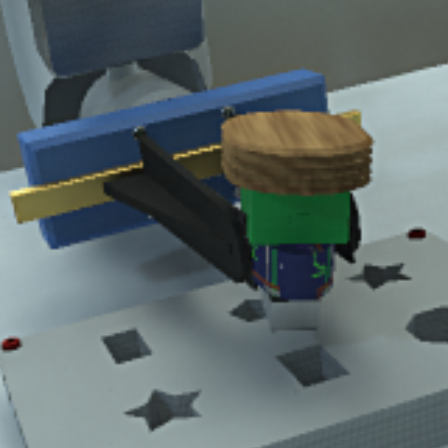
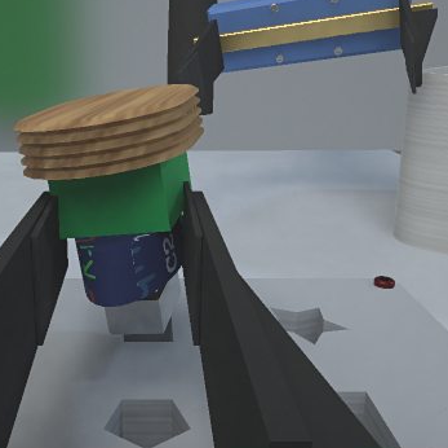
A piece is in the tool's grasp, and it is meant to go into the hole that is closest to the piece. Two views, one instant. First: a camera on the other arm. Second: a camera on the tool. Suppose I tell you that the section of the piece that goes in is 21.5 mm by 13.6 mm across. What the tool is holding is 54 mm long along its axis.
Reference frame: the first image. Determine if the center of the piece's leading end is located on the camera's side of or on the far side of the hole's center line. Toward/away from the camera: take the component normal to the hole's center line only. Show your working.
The first image: lower end at (289,317), hole at (312,364)
The second image: lower end at (147,314), hole at (147,322)
Let g be the gap along the axis, d the offset away from the first image's camera, and s the offset to the right in the first image
s ≈ -4.9 mm
In the first image it looks 14.6 mm out along the axis: 0.88 g + 0.47 d = 14.6
In the second image it looks 2.2 mm out along the axis: 0.9 g - 0.42 d + 0.15 s = 2.2
Solving: g = 9.5 mm, d = 13.3 mm
Answer: Far side

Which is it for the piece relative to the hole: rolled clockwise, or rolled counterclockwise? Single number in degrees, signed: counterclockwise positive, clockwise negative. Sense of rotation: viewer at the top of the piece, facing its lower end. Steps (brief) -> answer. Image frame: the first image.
Across its lower end, its midline runs from (267,317) to (311,316)
Matched to the hole, that would run from (268,319) to (309,314)
So it's rolled about 14° clockwise
Answer: -14

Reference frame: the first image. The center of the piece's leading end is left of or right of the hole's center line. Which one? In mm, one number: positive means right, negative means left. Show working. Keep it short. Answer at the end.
Lower end at (289,317), hole at (312,364)
Gap along the axis ≈ 9.4 mm
Pushed straight in, it lands at (292,346)
Its miss has a component of 17.0 px left
Scale that way ≈ 3.45 px/mm
Offset = 17.0 / 3.45 = 4.9 mm
Answer: -4.9

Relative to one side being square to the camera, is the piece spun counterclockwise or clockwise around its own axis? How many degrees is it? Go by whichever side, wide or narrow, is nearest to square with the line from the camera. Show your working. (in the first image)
Across its lower end, its midline runs from (267,317) to (311,316)
Square to the camera, that would run from (266,316) to (311,318)
So it's rolled about 9° counterclockwise
Answer: Counterclockwise, 9°

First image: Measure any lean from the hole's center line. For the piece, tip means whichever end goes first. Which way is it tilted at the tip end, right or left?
left

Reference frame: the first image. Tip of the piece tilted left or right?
Left

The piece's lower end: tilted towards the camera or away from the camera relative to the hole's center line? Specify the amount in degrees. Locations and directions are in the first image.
Towards, 4°

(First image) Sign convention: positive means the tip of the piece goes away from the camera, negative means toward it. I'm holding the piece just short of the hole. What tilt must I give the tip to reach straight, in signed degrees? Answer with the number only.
4

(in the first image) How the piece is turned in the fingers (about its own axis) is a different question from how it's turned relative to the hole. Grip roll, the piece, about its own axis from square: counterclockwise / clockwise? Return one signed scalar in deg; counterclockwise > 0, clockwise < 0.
-14
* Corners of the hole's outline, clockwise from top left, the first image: (275,356), (319,343), (350,373), (304,387)
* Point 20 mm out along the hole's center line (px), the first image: (304,301)
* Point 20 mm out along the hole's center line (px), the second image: (147,255)
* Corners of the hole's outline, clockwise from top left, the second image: (123,306), (170,306), (173,341), (120,341)
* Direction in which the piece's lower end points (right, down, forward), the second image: [0.16, 0.95, 0.25]
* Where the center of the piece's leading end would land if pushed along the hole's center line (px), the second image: (147,347)

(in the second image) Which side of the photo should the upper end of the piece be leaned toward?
The right.

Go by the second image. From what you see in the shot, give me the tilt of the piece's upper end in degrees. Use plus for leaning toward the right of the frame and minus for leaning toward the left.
-9°

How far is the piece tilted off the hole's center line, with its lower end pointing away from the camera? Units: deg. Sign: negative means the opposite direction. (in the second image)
0
